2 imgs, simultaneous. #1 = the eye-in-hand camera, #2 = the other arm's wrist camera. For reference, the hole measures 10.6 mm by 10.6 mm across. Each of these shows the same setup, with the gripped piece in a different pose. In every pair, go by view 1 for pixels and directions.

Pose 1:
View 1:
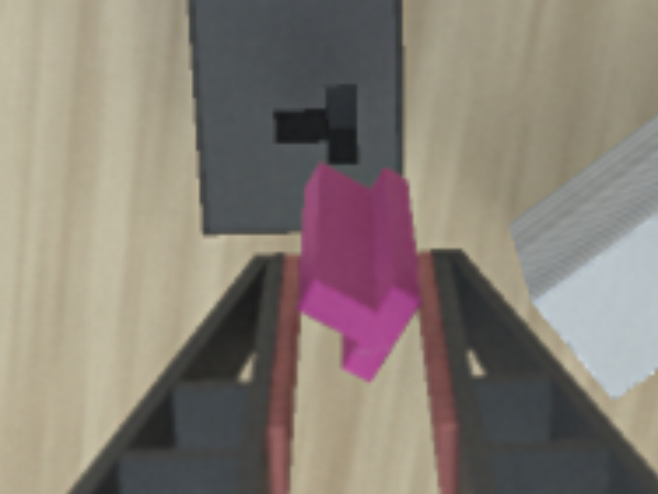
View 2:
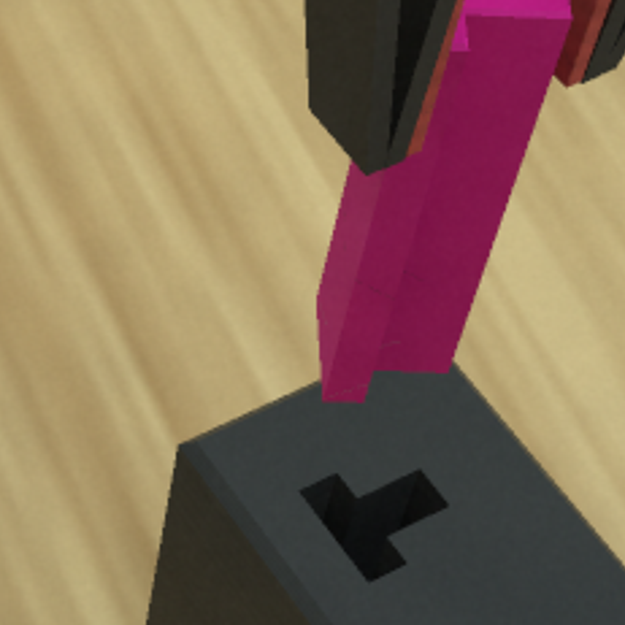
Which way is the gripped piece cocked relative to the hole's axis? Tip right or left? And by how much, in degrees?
0°
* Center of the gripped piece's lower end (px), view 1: (349, 193)
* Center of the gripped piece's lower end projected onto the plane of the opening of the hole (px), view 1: (349, 137)

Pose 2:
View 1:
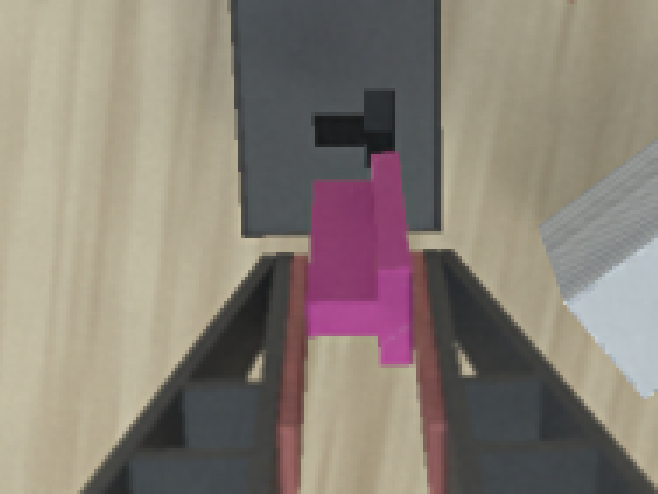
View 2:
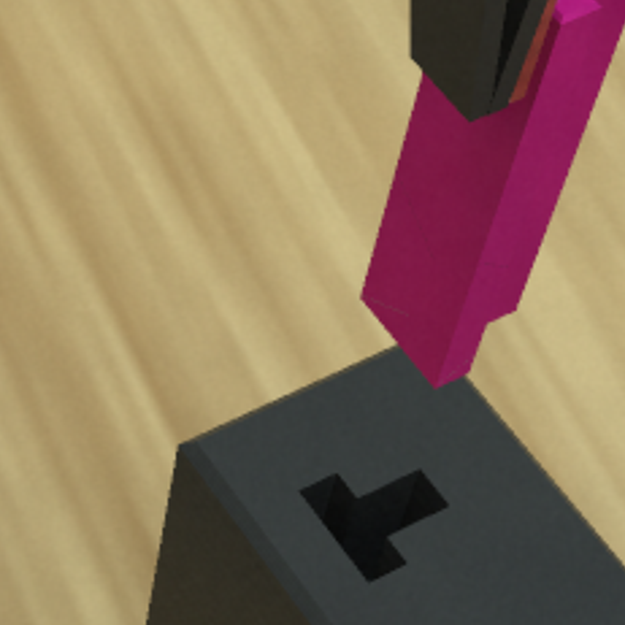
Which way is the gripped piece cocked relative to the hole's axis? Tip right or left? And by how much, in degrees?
0°
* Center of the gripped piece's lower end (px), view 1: (356, 193)
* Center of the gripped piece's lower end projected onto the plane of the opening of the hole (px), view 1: (355, 130)

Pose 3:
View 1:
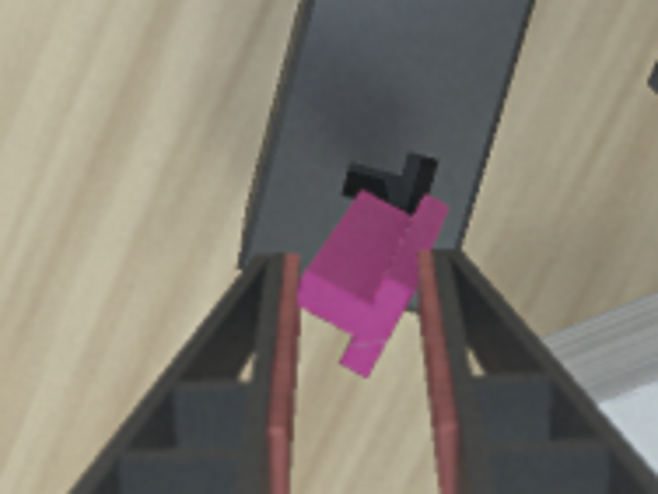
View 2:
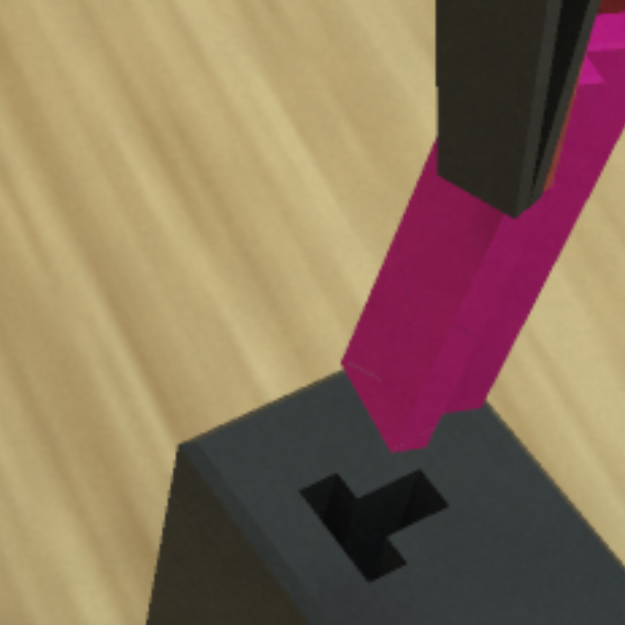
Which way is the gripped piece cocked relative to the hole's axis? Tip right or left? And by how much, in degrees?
Right, 11°
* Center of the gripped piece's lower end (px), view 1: (392, 222)
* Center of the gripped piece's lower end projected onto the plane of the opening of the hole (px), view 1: (385, 192)

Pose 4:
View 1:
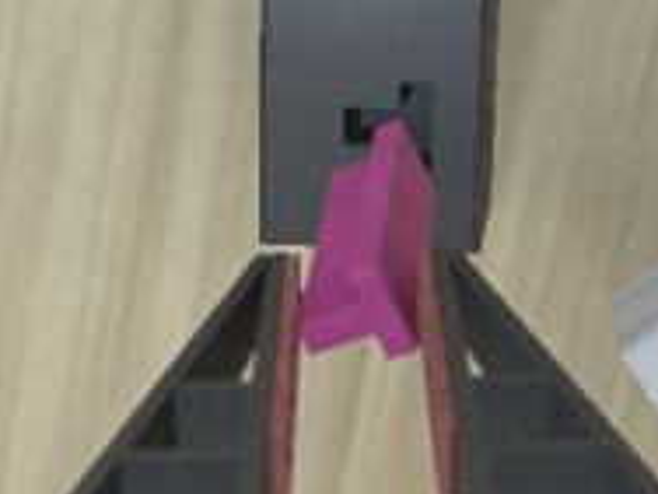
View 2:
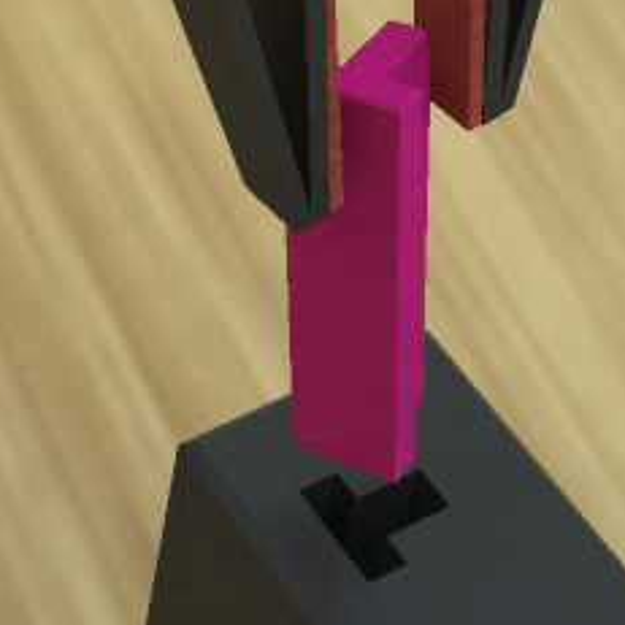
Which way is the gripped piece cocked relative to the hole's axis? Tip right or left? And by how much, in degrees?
Left, 2°
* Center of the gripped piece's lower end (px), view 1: (379, 169)
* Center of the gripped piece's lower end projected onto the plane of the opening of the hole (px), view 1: (386, 160)

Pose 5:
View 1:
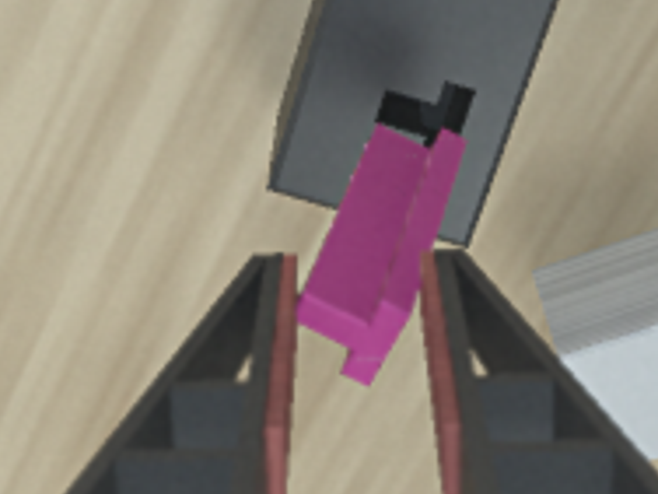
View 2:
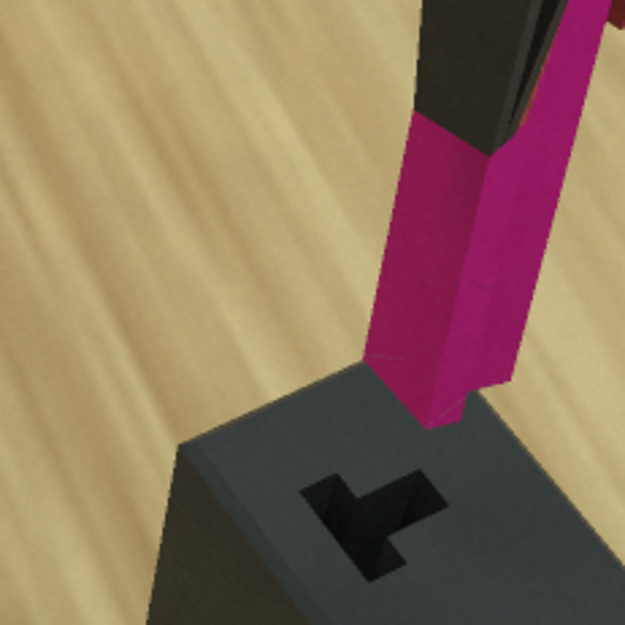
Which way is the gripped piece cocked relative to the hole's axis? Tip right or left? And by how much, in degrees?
Right, 14°
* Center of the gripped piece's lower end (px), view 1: (410, 153)
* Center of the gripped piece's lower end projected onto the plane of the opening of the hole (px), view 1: (404, 113)
